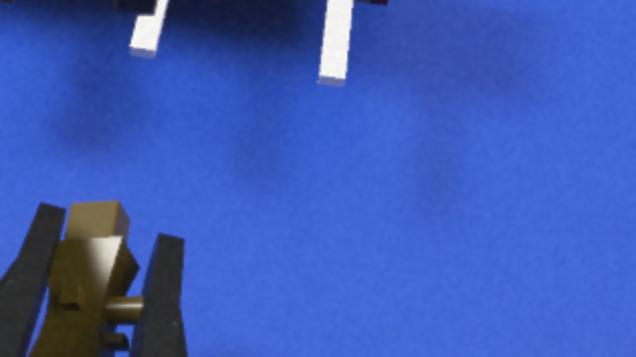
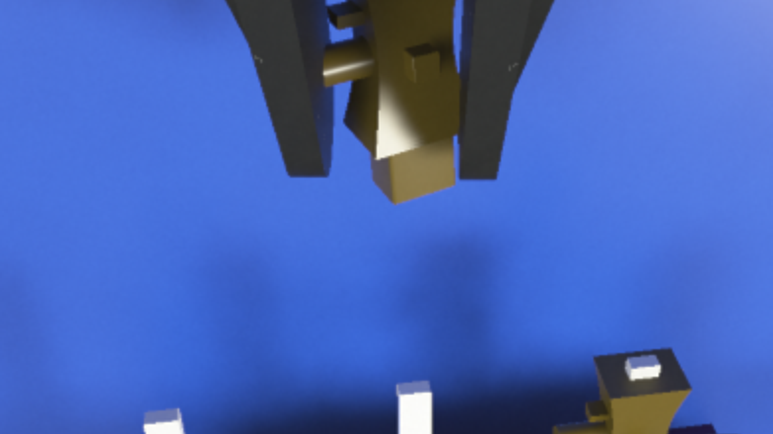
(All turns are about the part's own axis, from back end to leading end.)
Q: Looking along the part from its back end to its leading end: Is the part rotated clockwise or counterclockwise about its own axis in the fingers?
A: Counterclockwise

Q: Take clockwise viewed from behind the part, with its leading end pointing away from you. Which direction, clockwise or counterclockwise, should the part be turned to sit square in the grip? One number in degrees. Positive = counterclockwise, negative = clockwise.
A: -27

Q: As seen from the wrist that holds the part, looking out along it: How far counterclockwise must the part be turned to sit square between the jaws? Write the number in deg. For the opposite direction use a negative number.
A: -27

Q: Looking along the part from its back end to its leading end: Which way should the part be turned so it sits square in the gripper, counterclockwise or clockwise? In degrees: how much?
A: Clockwise, 27°
